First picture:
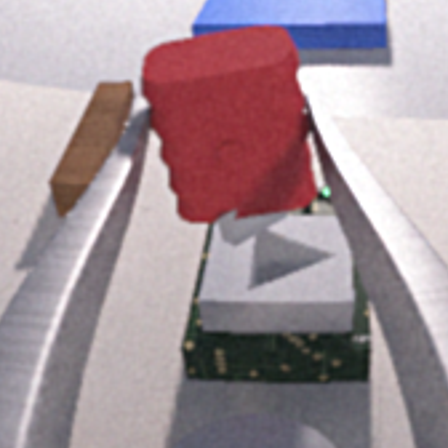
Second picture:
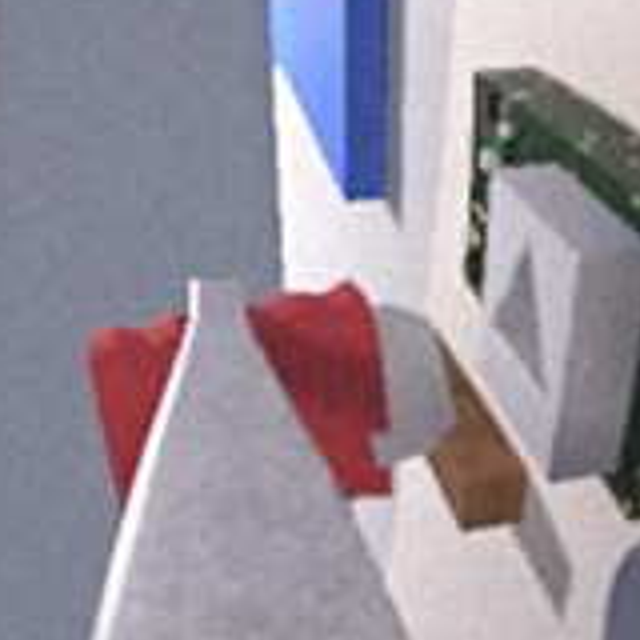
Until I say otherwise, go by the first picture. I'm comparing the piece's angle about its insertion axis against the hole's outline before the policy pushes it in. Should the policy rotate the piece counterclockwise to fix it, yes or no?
No.
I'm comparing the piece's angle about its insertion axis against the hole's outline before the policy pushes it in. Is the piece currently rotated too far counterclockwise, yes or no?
Yes.
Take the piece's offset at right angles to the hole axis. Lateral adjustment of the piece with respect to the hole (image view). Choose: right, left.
Right
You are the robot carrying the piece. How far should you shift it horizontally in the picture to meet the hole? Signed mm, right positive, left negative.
+6.4 mm
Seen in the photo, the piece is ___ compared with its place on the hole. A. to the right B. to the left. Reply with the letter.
B
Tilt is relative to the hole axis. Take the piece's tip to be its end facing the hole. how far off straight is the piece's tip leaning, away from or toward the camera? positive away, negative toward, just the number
+5°
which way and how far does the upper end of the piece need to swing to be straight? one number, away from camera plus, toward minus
+5°
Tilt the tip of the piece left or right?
Left
